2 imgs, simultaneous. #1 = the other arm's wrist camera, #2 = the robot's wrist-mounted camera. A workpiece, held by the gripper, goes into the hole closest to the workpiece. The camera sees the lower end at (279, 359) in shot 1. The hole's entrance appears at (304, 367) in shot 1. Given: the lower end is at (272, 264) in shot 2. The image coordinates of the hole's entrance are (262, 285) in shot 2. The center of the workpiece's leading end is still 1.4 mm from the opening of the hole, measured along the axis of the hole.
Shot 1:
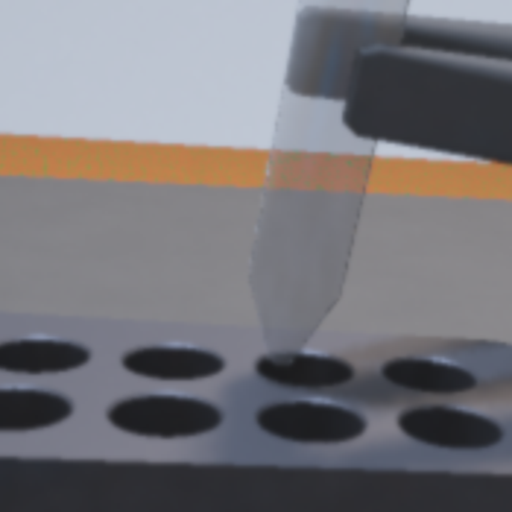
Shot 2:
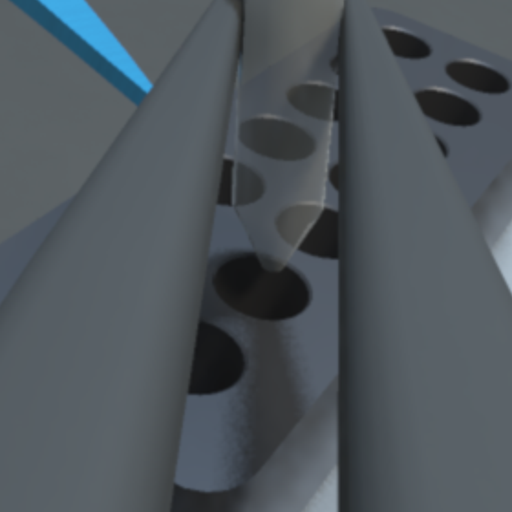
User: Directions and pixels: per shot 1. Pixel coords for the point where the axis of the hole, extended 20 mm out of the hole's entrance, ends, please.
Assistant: (312, 243)
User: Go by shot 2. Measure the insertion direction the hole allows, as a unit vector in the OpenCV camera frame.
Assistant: [-0.21, 0.90, 0.39]
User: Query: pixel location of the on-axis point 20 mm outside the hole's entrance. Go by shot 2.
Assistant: (289, 181)
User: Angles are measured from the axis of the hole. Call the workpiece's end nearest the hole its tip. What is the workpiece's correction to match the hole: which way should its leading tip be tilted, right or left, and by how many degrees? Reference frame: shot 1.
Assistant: Right, 8.0 degrees
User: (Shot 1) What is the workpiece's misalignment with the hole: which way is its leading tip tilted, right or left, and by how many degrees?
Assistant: Left, 8.0 degrees
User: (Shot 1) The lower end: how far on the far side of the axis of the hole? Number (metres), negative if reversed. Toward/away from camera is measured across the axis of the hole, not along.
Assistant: -0.0010
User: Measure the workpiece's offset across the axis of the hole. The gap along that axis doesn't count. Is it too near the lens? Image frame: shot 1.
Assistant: Yes
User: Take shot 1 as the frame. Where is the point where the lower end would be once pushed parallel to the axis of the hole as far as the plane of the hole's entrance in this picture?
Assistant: (279, 367)
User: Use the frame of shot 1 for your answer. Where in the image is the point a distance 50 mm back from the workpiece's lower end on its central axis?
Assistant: (348, 28)
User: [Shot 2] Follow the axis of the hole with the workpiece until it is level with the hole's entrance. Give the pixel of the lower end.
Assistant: (271, 271)
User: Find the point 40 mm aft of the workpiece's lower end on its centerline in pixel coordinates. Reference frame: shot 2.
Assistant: (289, 53)
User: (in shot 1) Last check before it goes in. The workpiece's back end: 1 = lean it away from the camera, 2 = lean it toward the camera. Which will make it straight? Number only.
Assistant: 1
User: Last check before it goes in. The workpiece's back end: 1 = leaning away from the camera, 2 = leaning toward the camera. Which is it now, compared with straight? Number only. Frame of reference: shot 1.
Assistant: 2
